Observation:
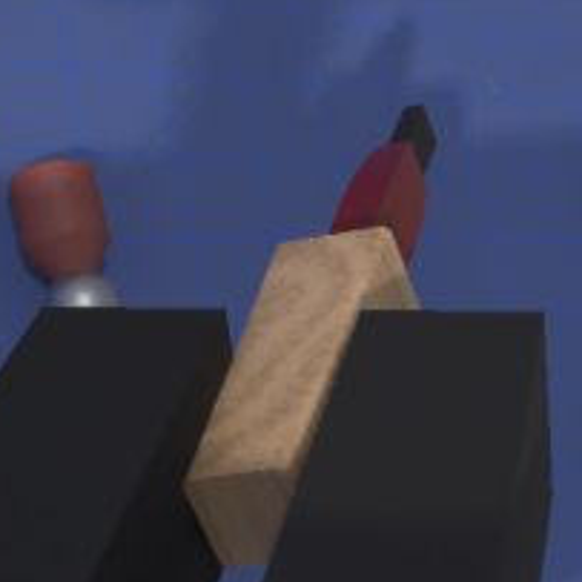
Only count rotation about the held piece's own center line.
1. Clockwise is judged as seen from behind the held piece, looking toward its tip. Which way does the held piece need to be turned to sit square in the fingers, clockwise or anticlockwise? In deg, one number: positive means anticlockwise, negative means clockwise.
-13
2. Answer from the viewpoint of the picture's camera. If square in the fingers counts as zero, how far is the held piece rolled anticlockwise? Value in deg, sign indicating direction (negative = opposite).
13
